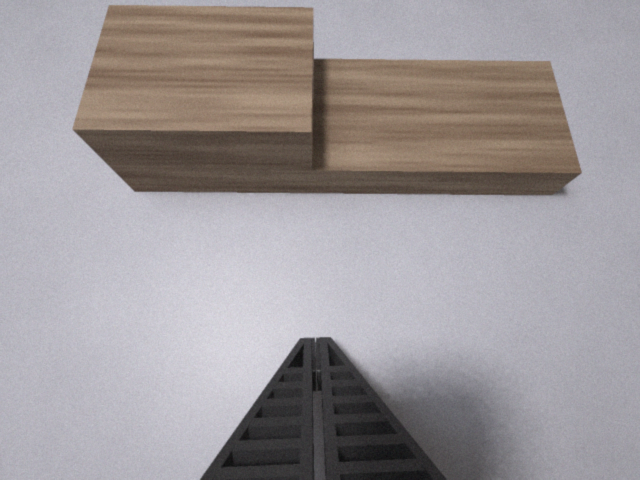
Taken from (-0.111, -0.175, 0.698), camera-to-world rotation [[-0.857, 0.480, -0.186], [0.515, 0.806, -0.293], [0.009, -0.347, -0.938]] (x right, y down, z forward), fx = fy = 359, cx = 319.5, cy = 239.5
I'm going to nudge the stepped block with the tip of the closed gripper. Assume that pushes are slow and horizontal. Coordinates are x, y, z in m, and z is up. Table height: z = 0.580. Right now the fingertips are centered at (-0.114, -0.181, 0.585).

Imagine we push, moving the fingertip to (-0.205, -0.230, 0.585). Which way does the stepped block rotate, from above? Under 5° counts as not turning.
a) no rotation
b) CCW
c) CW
b

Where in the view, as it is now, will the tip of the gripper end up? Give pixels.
(452, 110)

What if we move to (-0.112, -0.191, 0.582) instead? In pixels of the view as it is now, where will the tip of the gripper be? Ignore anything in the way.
(292, 324)

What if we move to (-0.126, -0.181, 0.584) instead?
(347, 327)
